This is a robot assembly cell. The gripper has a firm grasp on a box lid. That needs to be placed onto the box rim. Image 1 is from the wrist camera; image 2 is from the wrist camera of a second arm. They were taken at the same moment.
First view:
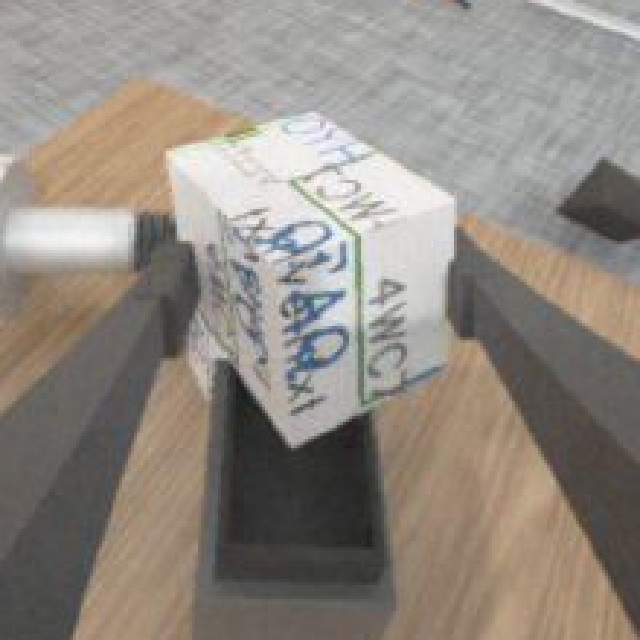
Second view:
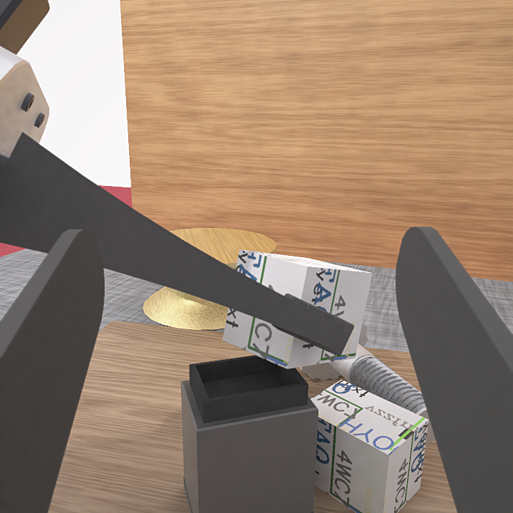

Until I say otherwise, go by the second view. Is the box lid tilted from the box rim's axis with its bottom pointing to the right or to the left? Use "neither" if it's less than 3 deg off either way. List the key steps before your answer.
Bottom at (290, 349)
30 mm back along its center line: (305, 272)
If it were straight, that would be at (293, 274)
The difference has a component of 13.7 px to the right
At about 2.73 px/mm, that's 13.7 / 2.73 = 5.0 mm
Its top leans asin(5.0 / 30) = 10° that way, so its bottom points to the left
So: left
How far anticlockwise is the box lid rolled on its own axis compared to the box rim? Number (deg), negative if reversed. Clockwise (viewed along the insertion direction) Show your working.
Across its bottom, its midline runs from (260, 337) to (324, 363)
Matched to the box rim, that would run from (275, 338) to (307, 363)
So it's rolled about 29° anticlockwise
So: 29
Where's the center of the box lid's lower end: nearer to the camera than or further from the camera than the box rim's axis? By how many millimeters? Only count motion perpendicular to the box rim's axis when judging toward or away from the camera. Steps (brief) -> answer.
The second view: bottom at (290, 349), box rim at (246, 374)
The first view: bottom at (307, 333), box rim at (299, 441)
Let g be the gap along the axis, d the offset away from the second view's camera, and s the offset to the right in the second view
s ≈ 16.4 mm
In the second view it looks 8.9 mm out along the axis: 0.87 g + 0.5 d - 0.03 s = 8.9
In the first view it looks -2.4 mm across the axis (right is positive): -0.99 d + 0.14 s = -2.4
Solving: g = 8.1 mm, d = 4.7 mm
So: 4.7 mm further
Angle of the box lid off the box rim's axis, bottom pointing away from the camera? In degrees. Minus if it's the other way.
-13
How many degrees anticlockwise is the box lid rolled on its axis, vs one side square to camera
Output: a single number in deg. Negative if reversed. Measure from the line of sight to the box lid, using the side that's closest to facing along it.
-36
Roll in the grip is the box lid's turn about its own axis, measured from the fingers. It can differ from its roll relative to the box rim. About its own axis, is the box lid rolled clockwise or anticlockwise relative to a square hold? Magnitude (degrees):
28 deg anticlockwise
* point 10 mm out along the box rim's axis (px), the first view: (305, 411)
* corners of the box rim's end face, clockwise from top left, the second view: (188, 364), (282, 351), (308, 384), (203, 402)
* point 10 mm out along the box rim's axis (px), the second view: (246, 349)
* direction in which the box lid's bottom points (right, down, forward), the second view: [-0.19, 0.98, 0.06]
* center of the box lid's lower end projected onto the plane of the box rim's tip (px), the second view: (290, 369)
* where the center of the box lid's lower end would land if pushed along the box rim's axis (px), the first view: (303, 358)
